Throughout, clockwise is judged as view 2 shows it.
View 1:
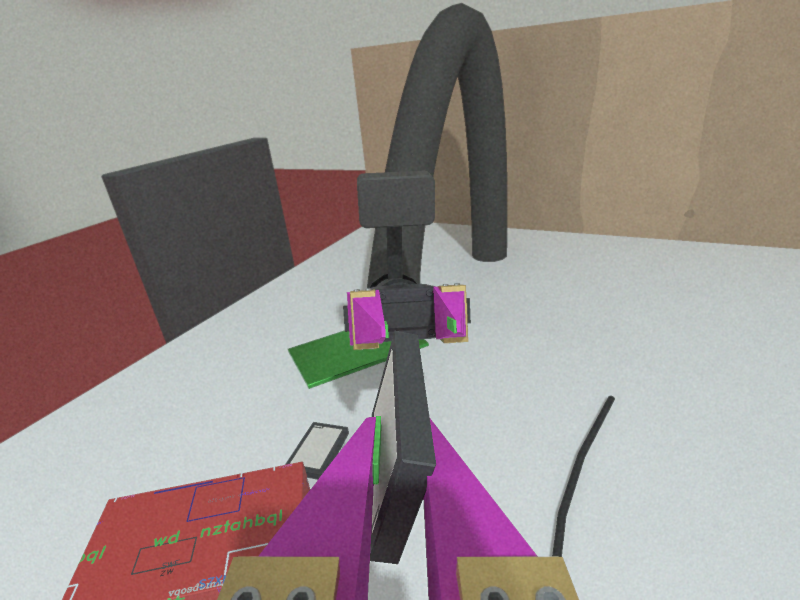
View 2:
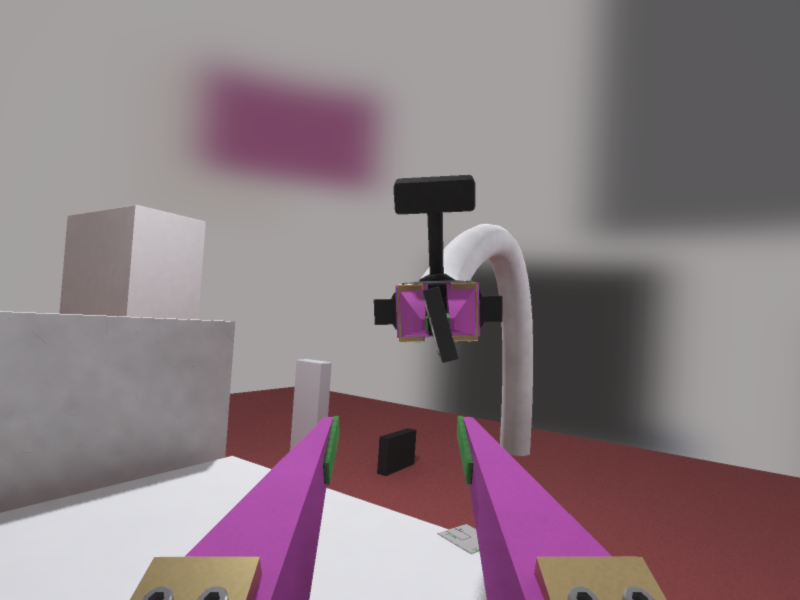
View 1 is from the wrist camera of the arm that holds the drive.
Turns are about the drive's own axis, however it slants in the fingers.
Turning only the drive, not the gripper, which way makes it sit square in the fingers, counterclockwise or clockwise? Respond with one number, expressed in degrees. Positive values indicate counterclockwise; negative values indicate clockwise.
-14
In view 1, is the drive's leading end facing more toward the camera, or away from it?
Away
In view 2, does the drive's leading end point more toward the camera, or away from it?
Toward
